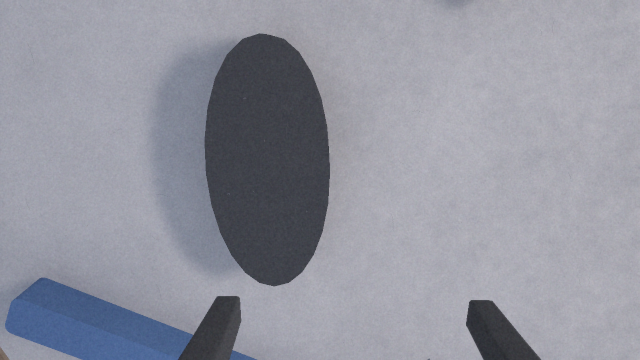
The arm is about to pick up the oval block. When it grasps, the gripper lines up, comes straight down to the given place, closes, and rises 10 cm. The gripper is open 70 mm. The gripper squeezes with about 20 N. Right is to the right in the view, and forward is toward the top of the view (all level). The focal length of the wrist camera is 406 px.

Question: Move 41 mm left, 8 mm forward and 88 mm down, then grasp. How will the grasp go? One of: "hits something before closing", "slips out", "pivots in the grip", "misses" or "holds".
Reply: misses
